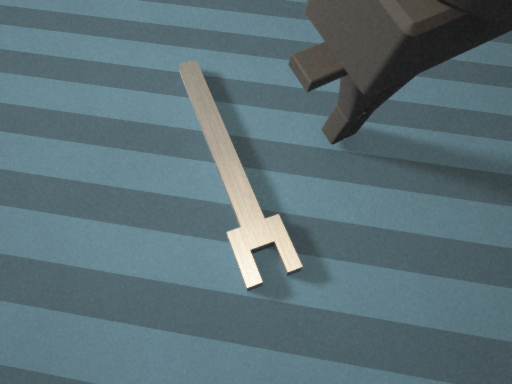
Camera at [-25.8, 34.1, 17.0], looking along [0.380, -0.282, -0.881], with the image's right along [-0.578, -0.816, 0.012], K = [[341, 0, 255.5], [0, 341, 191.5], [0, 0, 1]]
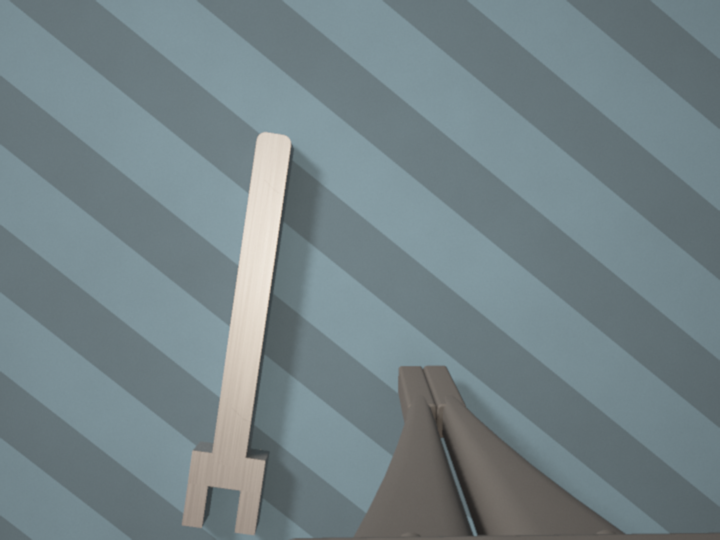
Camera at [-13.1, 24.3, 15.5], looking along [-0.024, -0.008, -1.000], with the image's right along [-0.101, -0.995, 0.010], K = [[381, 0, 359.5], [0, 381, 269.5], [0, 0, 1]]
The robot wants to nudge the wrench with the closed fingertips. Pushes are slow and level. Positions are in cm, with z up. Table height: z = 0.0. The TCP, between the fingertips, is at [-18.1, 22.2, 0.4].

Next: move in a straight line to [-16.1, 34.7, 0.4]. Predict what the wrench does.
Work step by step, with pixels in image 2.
The push goes from [422, 379] to [103, 362].
In image 2, it goes mostly left.
The center of mass is at [246, 350].
The push's line passes below the center of mass.
Pushing left, below the center of mass, turns it clockwise.
Answer: It slides, and turns clockwise by about 35° (seen from above).
